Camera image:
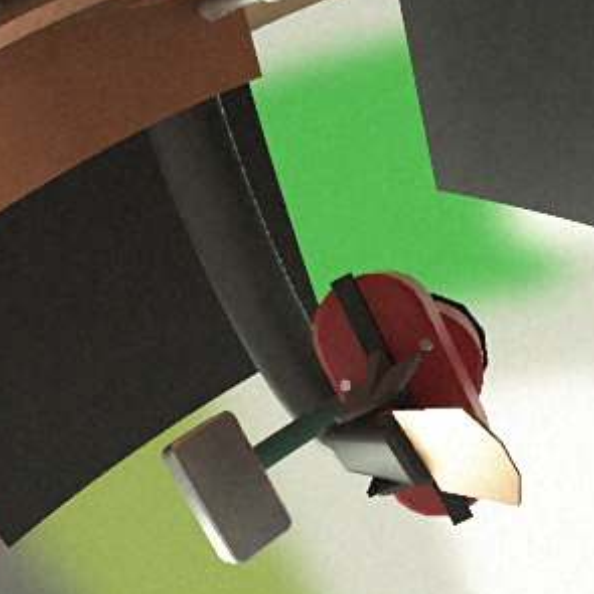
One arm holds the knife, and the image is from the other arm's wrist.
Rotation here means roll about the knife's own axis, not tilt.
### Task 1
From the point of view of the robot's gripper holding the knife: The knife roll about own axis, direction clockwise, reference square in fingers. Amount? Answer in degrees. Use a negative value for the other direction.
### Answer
5
